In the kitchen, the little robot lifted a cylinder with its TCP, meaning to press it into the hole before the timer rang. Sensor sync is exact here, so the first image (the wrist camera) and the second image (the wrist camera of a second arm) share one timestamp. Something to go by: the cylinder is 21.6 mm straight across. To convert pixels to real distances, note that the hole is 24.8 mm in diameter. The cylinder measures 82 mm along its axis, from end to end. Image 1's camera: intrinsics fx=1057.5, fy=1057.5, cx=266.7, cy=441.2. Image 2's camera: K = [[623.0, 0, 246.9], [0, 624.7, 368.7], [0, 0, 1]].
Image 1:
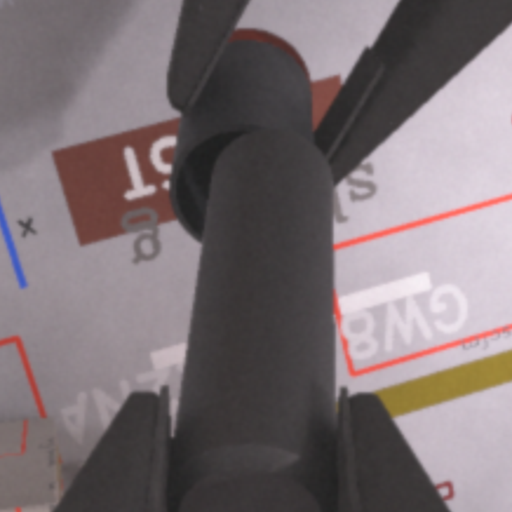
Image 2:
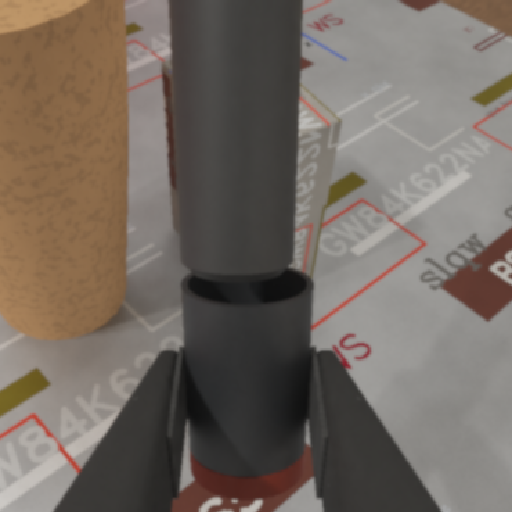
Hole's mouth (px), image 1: [242, 193]
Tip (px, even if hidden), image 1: [272, 179]
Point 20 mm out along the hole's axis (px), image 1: [238, 249]
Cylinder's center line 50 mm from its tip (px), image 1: [261, 355]
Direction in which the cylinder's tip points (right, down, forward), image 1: [0.04, -0.69, 0.73]
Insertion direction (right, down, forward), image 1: [0.02, -0.67, 0.75]
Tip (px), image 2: [237, 268]
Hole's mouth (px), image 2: [247, 282]
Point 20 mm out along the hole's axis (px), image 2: [247, 182]
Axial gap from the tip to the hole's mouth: 5.6 mm
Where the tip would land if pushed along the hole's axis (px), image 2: [237, 296]
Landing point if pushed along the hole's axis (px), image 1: [272, 164]
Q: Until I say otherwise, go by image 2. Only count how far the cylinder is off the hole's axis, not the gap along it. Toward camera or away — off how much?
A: 7.9 mm toward the camera.
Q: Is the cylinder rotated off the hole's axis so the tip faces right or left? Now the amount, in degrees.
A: 0 degrees
